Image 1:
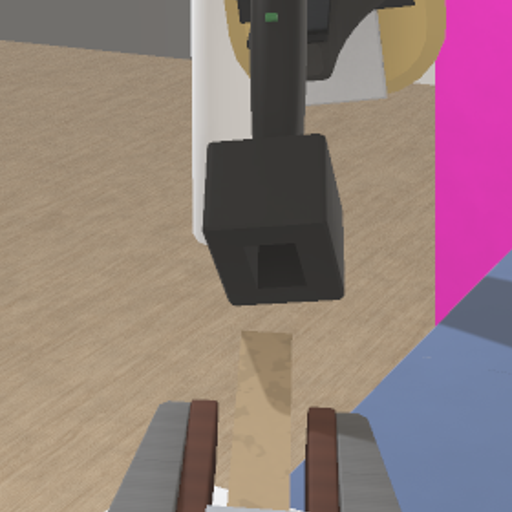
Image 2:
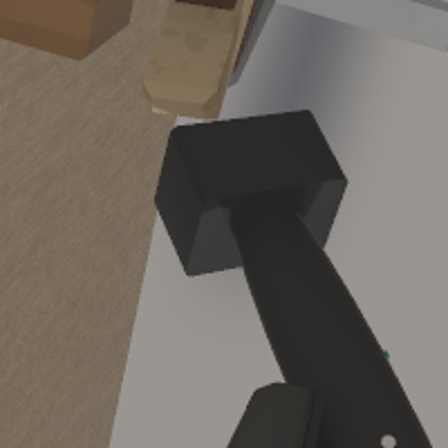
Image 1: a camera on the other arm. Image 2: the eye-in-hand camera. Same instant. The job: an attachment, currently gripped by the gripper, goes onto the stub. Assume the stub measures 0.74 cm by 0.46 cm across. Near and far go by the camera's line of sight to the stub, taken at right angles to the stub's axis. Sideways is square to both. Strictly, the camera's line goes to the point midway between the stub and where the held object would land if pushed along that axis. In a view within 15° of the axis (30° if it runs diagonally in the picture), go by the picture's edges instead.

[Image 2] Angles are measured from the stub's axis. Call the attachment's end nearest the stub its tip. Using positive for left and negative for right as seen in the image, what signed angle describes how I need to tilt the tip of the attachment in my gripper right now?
-31°

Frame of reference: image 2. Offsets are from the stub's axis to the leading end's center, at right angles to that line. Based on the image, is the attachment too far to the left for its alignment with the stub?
No

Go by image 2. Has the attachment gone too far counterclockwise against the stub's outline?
No

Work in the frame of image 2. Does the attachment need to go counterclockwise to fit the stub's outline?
Yes

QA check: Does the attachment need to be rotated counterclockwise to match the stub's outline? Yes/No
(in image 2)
Yes
